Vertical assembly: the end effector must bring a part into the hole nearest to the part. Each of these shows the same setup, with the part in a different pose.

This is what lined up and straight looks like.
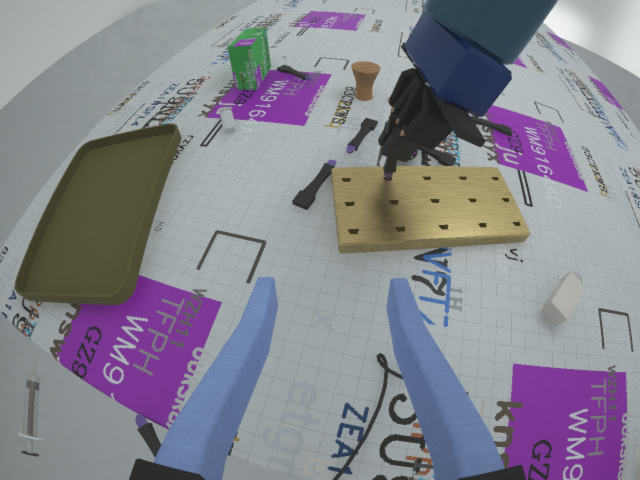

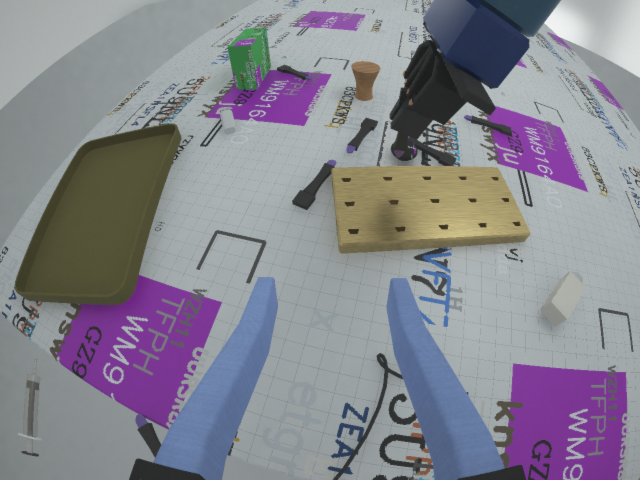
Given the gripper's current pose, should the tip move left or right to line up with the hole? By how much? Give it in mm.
Left, 5.1 mm
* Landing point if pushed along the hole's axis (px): [393, 178]

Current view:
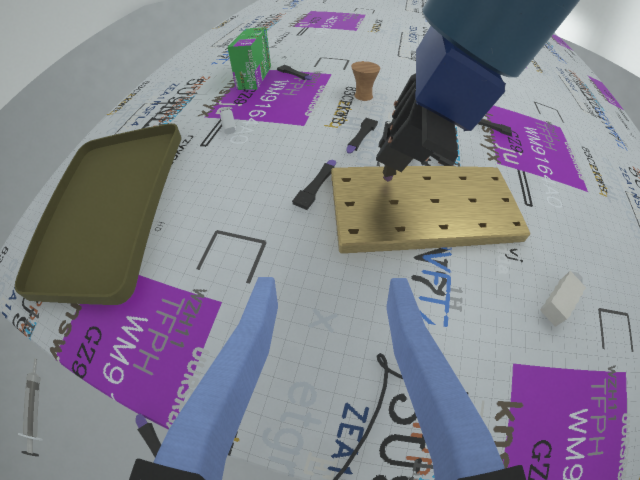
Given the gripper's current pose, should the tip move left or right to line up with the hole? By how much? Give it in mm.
Left, 0.7 mm
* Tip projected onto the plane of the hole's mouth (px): [388, 182]
